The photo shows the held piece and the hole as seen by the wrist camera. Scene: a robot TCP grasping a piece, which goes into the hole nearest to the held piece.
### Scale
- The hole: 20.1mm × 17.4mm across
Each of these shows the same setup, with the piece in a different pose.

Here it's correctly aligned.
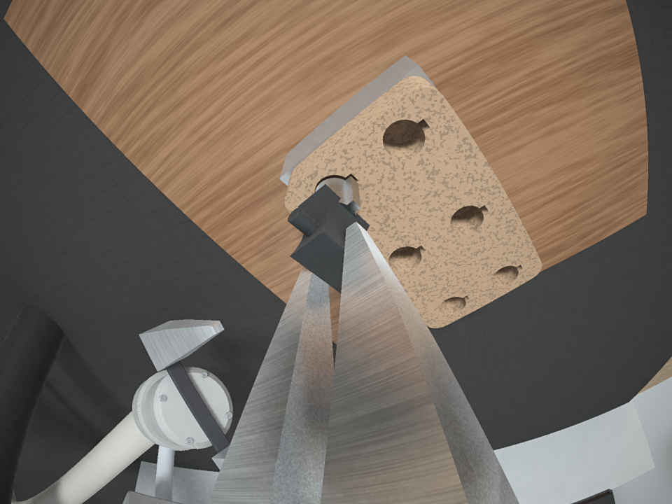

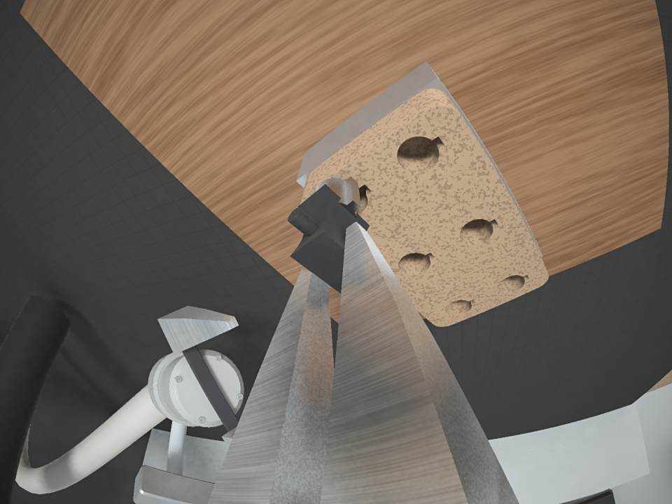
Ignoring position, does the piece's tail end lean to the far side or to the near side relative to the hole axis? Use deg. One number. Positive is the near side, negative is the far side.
5
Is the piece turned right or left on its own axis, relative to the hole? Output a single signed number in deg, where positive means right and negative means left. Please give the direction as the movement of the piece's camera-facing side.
0
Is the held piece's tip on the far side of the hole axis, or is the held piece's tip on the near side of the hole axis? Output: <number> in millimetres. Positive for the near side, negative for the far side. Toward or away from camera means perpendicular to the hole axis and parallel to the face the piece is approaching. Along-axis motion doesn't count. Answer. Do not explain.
5.2
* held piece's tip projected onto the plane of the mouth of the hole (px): (335, 190)

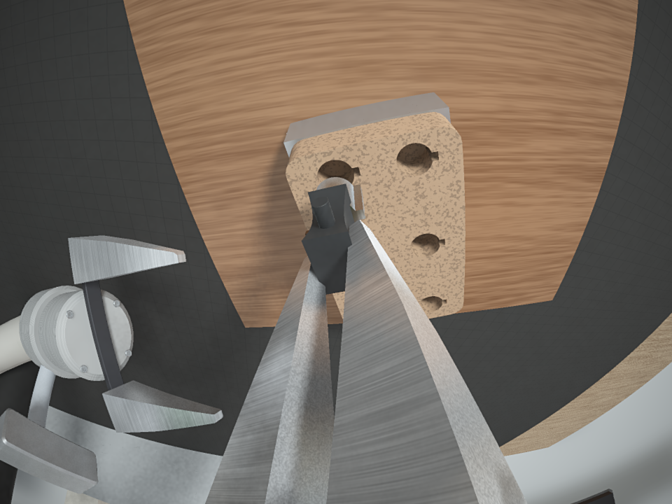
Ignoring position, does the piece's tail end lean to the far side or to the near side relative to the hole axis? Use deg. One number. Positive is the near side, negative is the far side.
0
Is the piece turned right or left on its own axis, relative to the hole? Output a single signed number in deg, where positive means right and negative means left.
0
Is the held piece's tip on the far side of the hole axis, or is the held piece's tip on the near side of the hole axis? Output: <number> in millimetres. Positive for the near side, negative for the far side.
0.0
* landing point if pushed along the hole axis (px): (335, 176)

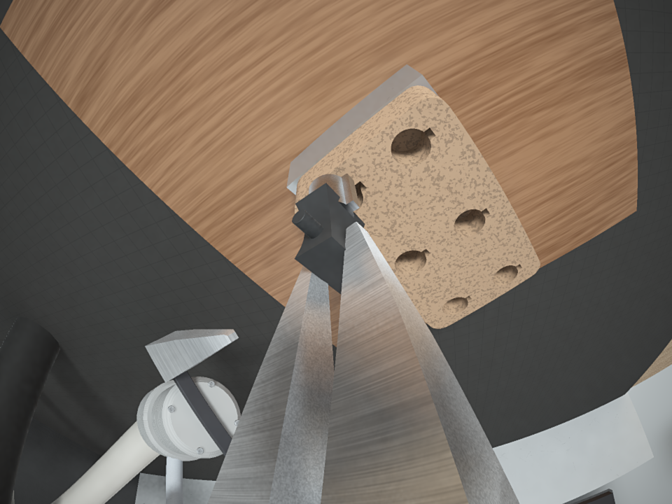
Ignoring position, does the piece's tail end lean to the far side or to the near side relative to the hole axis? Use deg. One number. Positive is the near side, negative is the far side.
-5
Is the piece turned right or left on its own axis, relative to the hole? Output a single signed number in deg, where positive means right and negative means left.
6
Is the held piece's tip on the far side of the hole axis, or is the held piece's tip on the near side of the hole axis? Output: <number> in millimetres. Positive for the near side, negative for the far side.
7.6
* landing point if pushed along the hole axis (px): (328, 186)

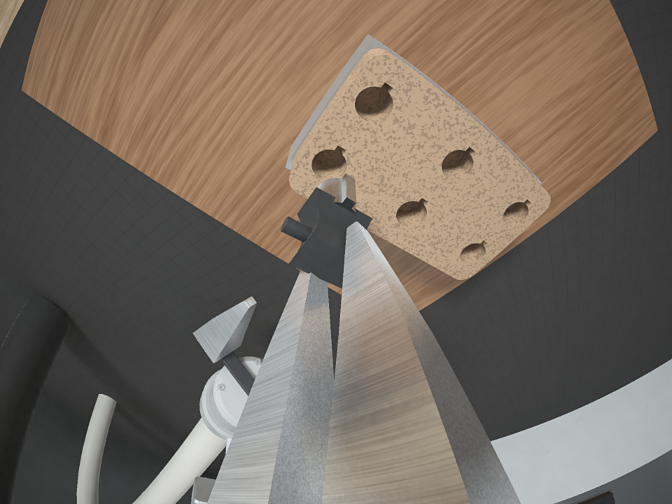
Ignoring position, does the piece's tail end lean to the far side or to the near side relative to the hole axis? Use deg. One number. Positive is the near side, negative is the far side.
0
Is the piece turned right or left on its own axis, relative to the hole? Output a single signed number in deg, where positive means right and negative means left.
0
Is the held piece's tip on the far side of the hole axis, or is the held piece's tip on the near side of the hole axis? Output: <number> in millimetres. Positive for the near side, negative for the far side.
-0.9
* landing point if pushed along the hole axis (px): (335, 167)

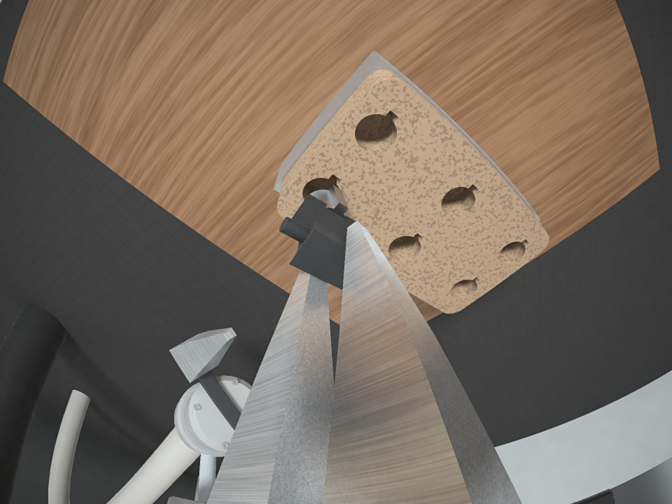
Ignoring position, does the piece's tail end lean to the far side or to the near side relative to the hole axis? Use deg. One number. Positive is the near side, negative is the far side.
9
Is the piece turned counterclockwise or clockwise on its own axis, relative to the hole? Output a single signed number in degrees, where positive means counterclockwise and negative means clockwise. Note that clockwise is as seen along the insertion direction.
2
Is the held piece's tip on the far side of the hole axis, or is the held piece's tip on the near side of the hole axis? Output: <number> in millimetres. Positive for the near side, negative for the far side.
-1.7
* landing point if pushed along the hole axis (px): (322, 197)

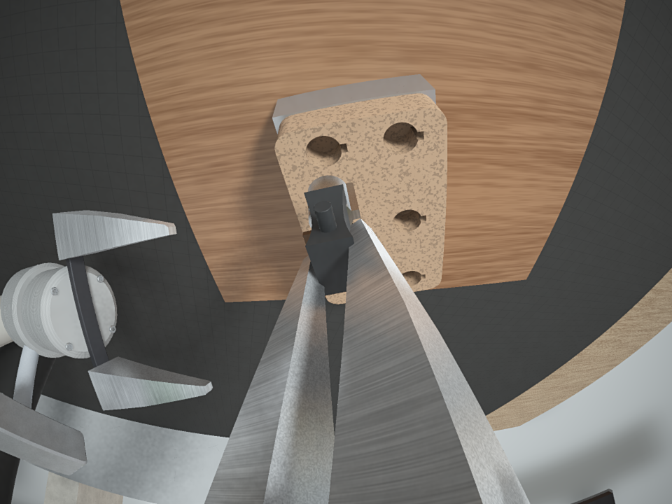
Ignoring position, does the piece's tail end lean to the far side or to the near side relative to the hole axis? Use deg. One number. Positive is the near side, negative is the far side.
0
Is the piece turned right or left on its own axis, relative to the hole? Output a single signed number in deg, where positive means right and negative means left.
0
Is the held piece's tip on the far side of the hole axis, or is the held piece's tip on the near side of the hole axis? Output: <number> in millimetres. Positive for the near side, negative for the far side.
-5.2
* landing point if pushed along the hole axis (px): (325, 161)
